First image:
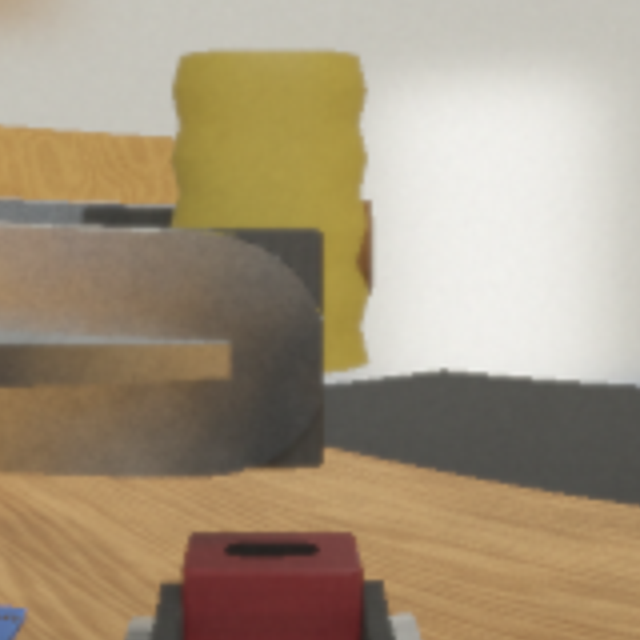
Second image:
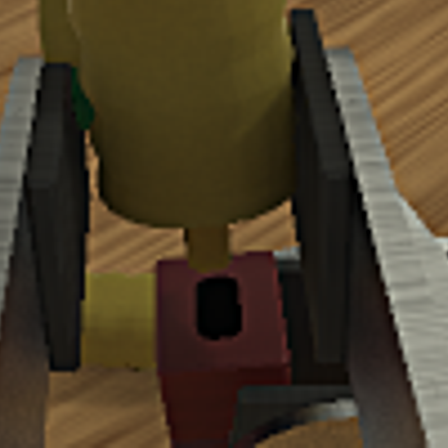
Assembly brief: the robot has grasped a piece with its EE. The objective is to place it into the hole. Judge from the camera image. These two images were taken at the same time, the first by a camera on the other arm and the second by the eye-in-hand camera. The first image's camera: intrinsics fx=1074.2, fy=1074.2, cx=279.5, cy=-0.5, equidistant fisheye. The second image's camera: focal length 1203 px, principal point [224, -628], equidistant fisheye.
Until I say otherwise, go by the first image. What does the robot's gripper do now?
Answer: It's lined up and straight, so slide it straight in.

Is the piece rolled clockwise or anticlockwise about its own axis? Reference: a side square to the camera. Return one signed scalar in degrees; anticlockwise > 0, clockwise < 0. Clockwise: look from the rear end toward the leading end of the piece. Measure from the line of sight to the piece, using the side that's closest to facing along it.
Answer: 0
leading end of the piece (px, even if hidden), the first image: [271, 462]
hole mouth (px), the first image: [271, 549]
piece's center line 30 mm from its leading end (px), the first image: [269, 160]
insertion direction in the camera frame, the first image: [0.01, 0.99, -0.17]
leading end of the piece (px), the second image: [208, 242]
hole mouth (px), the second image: [217, 307]
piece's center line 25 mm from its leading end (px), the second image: [182, 33]
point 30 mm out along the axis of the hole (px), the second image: [187, 73]
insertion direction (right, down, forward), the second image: [0.08, 1.00, 0.02]
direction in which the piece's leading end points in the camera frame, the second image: [0.08, 1.00, 0.02]
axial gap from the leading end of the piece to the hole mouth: 9.3 mm
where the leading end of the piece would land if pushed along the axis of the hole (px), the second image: [217, 307]
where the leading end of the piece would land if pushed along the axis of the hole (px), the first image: [271, 549]
